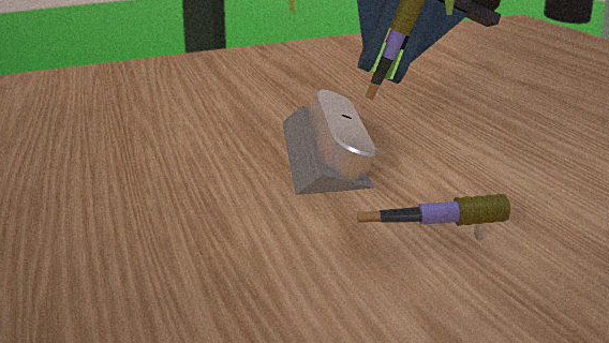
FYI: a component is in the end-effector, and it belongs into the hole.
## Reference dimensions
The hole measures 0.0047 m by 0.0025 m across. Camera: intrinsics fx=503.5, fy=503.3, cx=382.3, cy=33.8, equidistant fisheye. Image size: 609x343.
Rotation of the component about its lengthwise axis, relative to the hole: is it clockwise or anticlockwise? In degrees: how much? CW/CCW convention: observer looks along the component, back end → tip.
Can't tell exactly from this view: probably between 1.0° clockwise and 50.0° anticlockwise. A closer look or another angle would help.
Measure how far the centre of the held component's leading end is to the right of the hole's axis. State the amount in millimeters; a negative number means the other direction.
5.8
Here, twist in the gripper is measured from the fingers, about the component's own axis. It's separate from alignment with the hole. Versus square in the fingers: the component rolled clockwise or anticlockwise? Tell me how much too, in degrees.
Hard to tell from this view: somewhere between 16.0° clockwise and 35.0° anticlockwise. I'd look again from closer, or from another side.
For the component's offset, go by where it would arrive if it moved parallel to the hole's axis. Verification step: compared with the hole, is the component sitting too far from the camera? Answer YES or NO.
YES
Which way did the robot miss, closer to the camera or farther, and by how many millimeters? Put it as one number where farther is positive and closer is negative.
+2.9 mm
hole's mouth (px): (346, 116)
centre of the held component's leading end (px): (368, 97)
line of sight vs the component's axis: 74.9°
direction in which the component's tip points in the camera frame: [-0.40, 0.91, 0.14]
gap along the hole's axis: 11.7 mm
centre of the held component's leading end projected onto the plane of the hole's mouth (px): (358, 120)
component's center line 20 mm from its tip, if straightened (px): (386, 58)
